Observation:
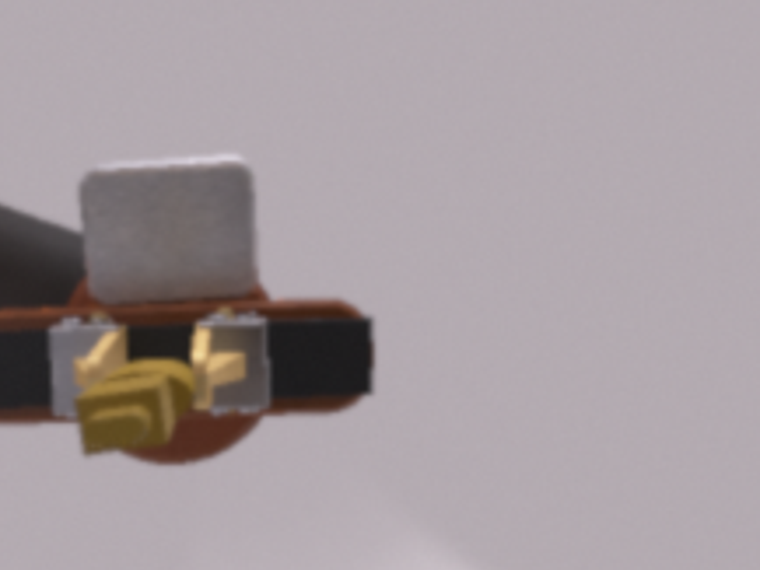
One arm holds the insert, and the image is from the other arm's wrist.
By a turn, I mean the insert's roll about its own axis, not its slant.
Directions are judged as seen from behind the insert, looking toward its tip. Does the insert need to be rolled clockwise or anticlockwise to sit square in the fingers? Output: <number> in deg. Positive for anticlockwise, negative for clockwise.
6
